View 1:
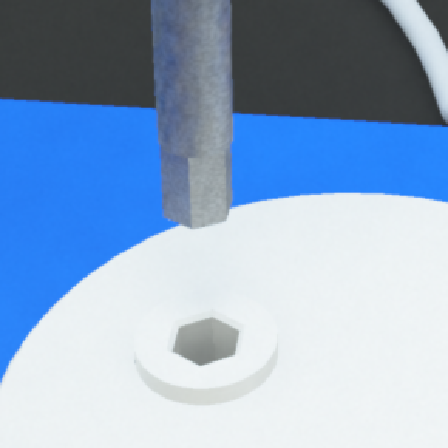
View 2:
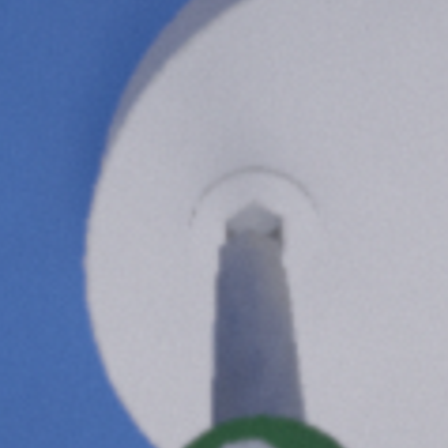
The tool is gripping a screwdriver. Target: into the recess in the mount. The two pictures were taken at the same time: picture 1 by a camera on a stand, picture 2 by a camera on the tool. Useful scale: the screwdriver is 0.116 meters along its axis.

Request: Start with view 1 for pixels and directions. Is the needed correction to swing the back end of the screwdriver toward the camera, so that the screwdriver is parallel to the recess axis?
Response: Yes

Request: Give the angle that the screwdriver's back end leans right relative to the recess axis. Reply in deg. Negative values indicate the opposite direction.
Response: 1

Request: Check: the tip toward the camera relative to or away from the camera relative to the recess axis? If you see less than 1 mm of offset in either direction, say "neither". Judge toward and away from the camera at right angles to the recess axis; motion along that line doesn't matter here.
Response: Away

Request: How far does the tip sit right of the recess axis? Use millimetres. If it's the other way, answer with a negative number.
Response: -0.1
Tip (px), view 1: (198, 212)
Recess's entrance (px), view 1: (206, 337)
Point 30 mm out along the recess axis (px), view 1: (194, 137)
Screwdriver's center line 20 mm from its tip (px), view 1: (192, 60)
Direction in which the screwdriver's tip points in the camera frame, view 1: [-0.06, 0.86, 0.50]
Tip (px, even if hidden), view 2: (250, 260)
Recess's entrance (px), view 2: (255, 236)
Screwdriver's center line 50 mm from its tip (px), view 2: (257, 408)
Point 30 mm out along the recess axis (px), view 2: (260, 327)
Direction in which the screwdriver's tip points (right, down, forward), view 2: [0.05, -0.42, 0.91]
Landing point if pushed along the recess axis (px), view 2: (247, 214)
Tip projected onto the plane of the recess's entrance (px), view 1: (204, 319)
